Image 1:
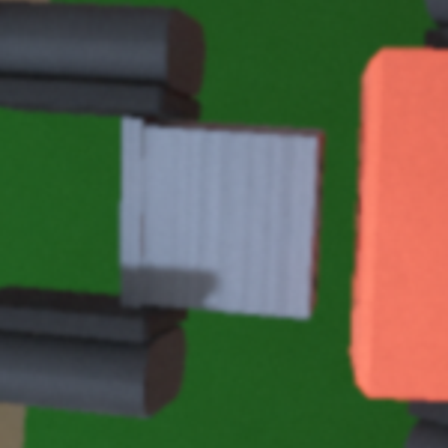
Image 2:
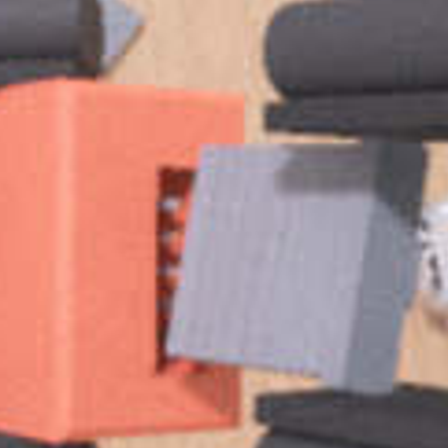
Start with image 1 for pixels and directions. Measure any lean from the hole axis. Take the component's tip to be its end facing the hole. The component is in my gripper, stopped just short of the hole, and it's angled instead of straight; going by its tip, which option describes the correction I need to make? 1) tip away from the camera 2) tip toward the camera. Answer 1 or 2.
1
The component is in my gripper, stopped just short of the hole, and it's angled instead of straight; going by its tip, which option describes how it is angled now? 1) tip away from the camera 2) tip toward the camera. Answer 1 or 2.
2
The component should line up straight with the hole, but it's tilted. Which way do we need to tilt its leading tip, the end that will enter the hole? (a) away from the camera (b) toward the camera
a
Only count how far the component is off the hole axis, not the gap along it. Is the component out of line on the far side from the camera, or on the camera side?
On the camera side, 1 mm.
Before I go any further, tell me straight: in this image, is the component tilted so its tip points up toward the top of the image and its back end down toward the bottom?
No
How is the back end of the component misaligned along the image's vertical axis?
Tilted up
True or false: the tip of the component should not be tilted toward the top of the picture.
False
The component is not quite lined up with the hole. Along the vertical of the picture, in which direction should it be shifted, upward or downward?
Upward
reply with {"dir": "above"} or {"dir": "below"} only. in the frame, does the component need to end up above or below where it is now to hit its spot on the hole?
{"dir": "above"}
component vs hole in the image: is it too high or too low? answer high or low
low
